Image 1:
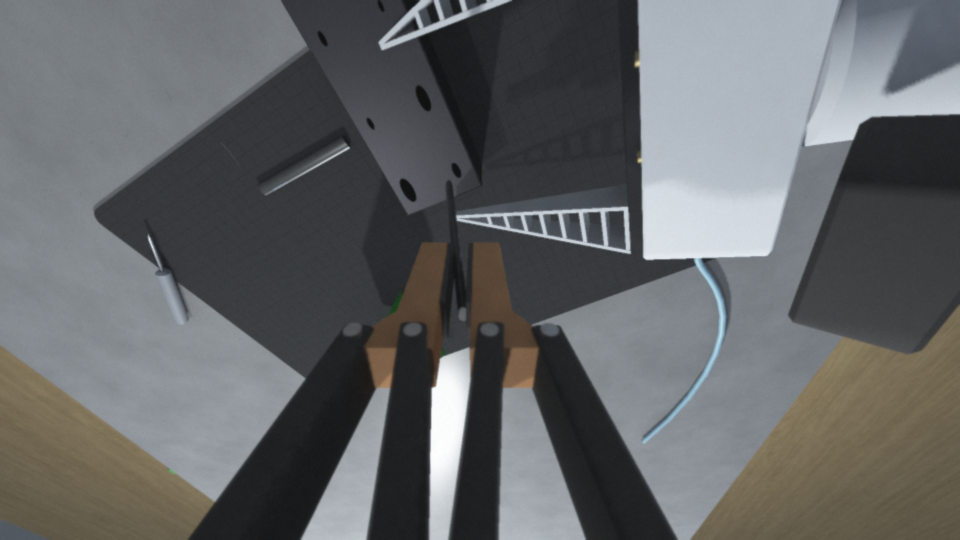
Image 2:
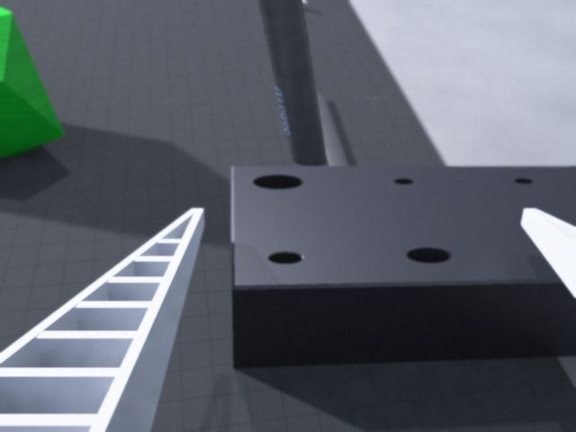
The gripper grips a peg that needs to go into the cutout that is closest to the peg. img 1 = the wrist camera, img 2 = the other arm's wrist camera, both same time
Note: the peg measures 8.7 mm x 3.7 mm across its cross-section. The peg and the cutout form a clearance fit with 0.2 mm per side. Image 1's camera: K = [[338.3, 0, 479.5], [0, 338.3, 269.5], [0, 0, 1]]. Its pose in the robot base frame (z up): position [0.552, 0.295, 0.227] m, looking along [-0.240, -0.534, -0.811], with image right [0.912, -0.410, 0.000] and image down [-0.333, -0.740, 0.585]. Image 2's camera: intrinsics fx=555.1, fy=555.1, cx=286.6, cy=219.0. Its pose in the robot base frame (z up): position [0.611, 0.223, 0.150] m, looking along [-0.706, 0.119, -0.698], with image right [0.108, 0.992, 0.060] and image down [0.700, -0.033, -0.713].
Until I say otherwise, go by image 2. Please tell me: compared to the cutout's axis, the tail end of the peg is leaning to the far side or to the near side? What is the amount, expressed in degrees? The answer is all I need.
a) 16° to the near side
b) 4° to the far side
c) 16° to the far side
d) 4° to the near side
d
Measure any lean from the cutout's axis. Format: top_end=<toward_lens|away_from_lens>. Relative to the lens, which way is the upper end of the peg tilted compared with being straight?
top_end=toward_lens
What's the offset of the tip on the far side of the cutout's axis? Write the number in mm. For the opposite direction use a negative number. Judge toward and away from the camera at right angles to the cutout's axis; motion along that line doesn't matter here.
+0.8
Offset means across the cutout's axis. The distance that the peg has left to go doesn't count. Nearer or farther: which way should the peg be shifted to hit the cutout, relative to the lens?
Nearer
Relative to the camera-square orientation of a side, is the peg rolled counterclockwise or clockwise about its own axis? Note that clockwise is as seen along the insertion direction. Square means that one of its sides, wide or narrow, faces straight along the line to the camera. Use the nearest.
Clockwise
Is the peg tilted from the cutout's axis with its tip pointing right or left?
Right
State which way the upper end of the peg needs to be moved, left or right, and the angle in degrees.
Right, 13 degrees
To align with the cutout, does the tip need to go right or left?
Left
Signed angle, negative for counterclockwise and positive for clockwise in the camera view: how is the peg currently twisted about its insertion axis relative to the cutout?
22°
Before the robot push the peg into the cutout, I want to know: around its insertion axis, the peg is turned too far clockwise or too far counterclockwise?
Too far clockwise
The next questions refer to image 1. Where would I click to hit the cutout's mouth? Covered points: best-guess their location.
[456, 170]
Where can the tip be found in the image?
[449, 187]
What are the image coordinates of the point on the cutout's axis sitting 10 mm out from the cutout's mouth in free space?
[455, 176]
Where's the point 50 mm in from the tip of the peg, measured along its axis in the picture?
[457, 261]
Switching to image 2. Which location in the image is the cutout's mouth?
[285, 257]
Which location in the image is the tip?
[309, 161]
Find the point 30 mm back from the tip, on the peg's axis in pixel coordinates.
[287, 44]
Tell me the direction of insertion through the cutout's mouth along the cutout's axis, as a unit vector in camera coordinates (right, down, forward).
[-0.06, 0.71, 0.70]
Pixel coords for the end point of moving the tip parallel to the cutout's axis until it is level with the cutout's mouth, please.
[298, 256]
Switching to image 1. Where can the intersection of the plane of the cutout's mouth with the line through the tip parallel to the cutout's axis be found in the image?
[453, 165]
